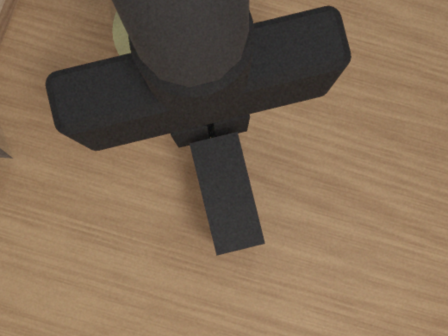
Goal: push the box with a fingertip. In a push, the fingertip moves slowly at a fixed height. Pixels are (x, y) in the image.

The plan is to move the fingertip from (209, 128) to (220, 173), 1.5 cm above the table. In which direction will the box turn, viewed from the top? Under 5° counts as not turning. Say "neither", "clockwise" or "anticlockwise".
neither

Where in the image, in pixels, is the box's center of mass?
(227, 197)

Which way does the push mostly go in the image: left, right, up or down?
down
